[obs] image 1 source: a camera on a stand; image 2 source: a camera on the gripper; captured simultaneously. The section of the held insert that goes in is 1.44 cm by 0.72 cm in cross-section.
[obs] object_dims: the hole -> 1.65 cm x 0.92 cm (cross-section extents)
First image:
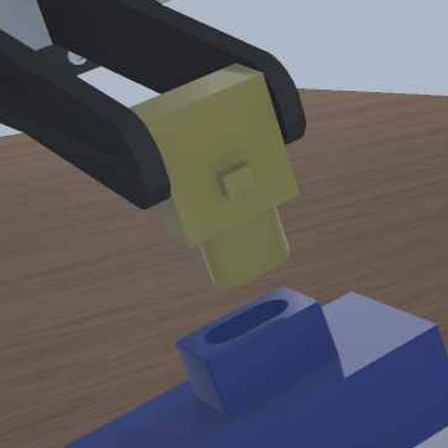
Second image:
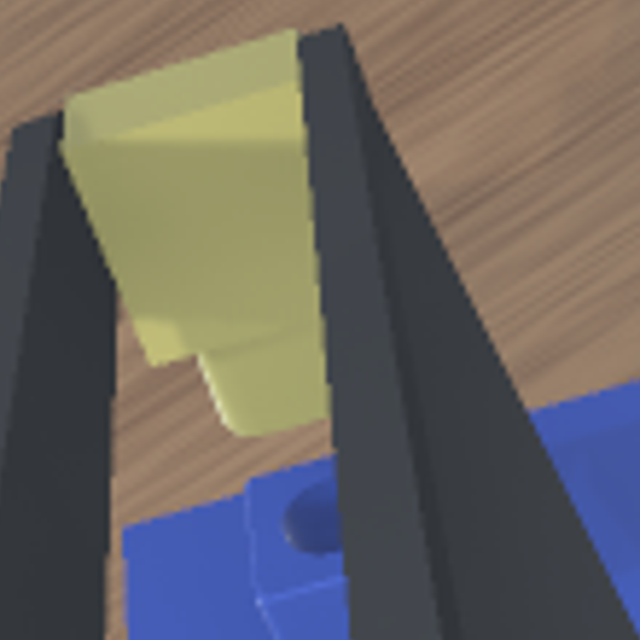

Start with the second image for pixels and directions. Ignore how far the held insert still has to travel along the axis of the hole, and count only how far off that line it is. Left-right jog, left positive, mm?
-2.1 mm
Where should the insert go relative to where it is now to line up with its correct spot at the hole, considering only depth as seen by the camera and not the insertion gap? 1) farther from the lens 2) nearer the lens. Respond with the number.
2
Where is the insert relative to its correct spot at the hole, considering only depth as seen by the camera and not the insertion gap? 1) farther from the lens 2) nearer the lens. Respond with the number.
1
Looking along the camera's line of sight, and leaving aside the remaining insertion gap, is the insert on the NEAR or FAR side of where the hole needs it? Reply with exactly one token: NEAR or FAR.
FAR
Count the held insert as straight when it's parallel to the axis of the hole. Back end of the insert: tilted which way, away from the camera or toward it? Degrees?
Away from the camera, 8°
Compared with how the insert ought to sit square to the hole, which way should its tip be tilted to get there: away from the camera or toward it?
Away from the camera
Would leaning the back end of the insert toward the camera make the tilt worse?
No
